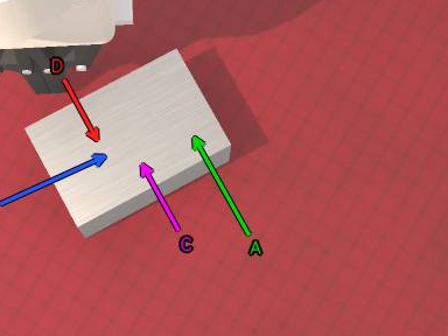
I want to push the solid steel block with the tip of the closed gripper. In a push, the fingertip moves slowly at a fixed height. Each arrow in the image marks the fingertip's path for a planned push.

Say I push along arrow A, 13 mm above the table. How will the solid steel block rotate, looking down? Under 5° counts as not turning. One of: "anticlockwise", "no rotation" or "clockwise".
anticlockwise
